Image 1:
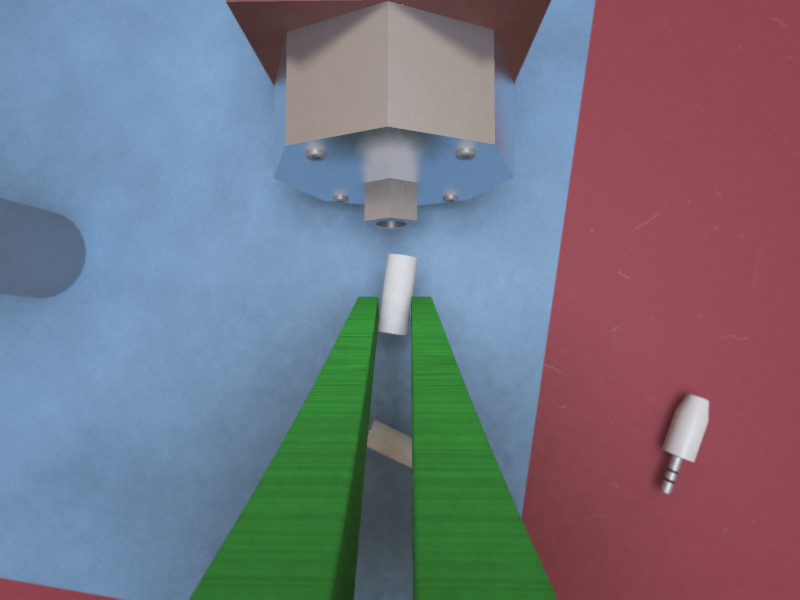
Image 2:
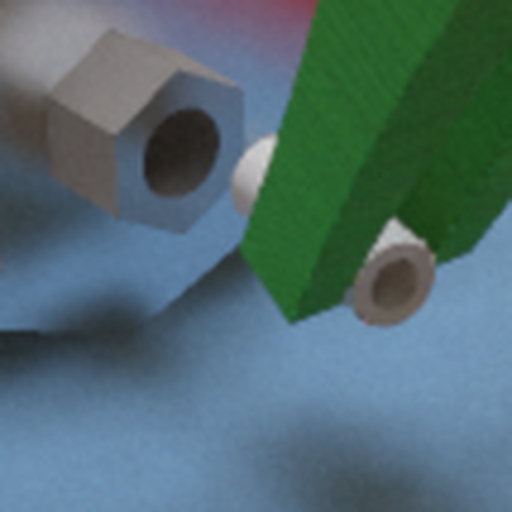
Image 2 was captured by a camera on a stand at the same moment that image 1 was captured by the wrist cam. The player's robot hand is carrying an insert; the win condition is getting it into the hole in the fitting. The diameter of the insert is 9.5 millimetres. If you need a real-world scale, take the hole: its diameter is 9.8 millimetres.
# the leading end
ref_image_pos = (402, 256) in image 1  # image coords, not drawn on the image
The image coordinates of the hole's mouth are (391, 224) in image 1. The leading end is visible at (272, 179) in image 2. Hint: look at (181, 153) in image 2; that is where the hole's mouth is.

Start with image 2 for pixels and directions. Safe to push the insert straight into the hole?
Not yet. Swing the insert's tail end 6.5° up in the image and 5.0° farther from the camera, pivoting on its leading end. Move the insert 2.4 mm down in the image and 2.7 mm closer to the camera. Then slide it straight in.
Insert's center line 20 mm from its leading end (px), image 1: (393, 319)
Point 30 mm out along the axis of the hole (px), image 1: (391, 318)
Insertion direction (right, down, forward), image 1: [0.00, -1.00, 0.05]
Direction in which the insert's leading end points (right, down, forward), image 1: [0.14, -0.99, 0.02]
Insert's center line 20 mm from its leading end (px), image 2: (372, 265)
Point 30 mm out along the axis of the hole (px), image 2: (363, 262)
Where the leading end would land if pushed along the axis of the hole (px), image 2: (210, 142)
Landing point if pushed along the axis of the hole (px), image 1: (402, 224)
